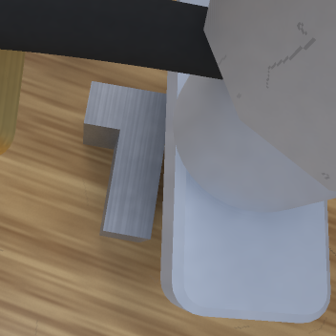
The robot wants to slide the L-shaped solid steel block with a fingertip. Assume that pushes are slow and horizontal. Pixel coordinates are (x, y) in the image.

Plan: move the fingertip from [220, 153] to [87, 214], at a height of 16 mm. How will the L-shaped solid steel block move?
It slides, and turns clockwise by about 30° (seen from above).
